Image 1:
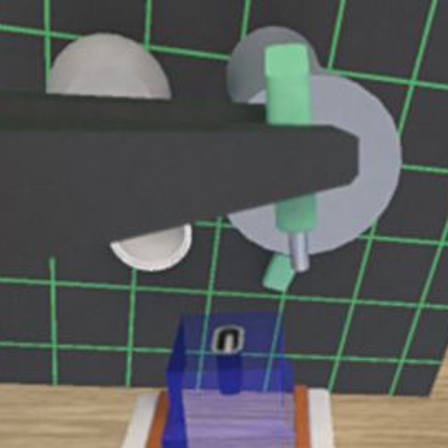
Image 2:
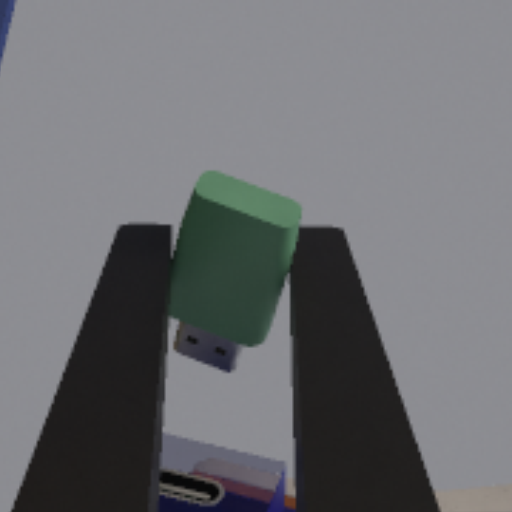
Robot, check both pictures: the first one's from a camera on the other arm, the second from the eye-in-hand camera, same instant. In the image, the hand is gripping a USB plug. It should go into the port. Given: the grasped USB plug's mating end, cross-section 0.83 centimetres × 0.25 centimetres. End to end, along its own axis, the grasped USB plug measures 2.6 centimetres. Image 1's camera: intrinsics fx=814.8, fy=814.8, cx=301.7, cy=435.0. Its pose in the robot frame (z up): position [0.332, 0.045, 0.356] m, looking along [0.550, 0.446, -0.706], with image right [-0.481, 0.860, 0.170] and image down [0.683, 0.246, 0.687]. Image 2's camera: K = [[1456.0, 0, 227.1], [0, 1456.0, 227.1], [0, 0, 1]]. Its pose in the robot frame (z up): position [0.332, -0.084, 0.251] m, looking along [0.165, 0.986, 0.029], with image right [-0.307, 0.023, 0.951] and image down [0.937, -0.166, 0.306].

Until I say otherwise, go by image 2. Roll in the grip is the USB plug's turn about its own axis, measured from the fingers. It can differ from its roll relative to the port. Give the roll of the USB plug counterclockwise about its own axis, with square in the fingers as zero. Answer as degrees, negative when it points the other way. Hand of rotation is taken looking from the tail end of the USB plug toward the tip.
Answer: -18

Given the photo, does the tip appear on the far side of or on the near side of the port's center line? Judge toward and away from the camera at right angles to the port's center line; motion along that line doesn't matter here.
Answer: Far side

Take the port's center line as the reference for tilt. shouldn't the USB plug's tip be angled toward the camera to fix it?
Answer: yes

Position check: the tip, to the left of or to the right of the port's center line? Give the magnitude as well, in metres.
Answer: 0.003 m right

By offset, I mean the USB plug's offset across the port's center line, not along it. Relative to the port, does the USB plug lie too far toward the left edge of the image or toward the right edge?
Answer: It lies too far toward the right edge.

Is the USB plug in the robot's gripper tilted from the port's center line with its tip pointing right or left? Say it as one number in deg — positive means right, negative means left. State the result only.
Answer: -11

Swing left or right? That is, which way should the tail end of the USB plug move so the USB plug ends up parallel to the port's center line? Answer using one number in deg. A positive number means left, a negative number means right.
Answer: 11
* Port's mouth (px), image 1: [228, 339]
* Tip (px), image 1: [299, 257]
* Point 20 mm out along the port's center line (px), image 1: [217, 201]
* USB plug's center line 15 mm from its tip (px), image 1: [292, 153]
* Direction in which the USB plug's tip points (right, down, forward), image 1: [0.06, 0.75, 0.66]
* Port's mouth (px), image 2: [183, 486]
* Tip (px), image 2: [204, 357]
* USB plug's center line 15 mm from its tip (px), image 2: [228, 271]
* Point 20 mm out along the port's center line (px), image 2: [182, 364]
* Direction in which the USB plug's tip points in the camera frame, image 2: [-0.20, 0.72, 0.66]
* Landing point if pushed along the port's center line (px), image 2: [204, 425]
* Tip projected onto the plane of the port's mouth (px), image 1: [301, 334]

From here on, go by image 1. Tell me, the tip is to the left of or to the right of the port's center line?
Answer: Right

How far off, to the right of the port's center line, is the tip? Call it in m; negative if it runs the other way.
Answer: 0.011
